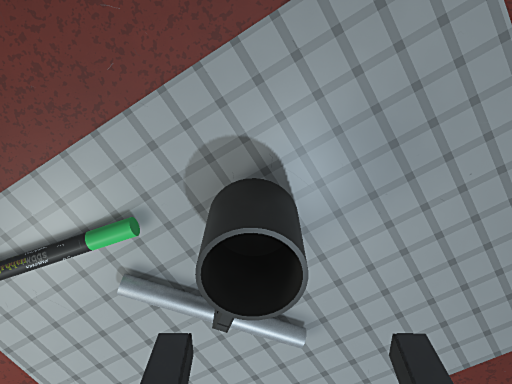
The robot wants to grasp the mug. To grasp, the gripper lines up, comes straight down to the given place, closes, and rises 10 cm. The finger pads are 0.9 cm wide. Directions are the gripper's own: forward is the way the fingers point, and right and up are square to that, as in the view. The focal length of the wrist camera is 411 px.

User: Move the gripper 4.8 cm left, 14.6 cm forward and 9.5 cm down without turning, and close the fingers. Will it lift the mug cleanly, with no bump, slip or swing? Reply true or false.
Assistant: false
